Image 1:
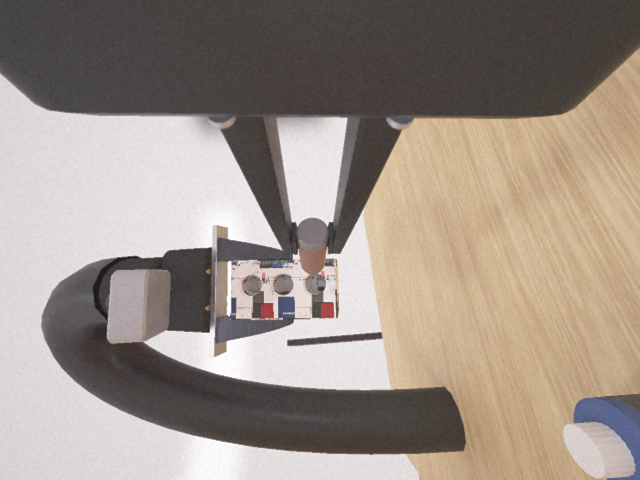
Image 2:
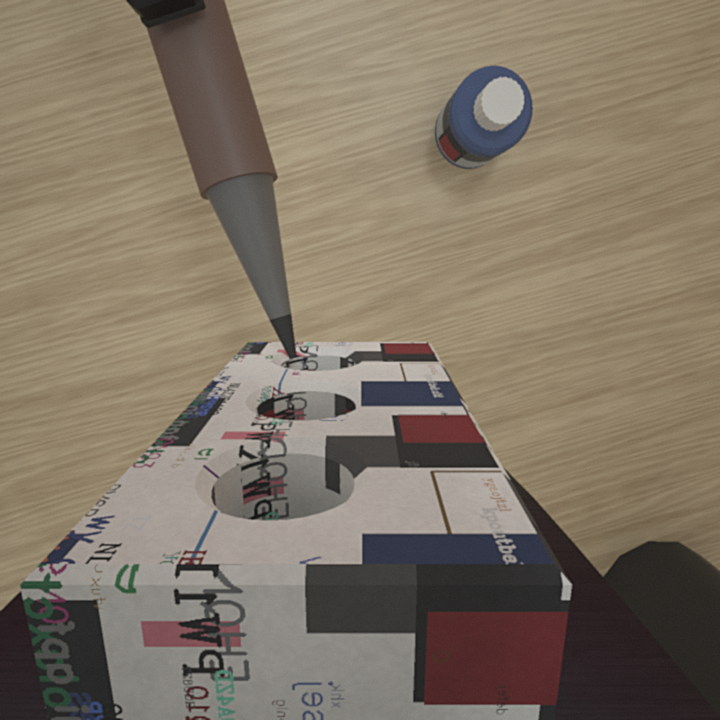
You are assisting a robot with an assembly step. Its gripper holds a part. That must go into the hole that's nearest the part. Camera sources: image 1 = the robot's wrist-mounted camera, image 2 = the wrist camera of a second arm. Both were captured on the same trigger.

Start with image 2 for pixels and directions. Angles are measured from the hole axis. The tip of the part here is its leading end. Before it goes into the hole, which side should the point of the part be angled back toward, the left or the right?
It should be angled back toward the left.
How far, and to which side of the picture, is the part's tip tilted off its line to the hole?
15° to the right
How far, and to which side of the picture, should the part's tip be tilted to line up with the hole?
15° to the left
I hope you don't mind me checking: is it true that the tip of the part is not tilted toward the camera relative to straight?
No
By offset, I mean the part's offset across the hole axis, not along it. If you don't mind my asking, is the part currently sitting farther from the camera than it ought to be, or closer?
closer
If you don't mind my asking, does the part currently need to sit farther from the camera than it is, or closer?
farther
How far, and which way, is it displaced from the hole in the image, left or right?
5.8 mm left
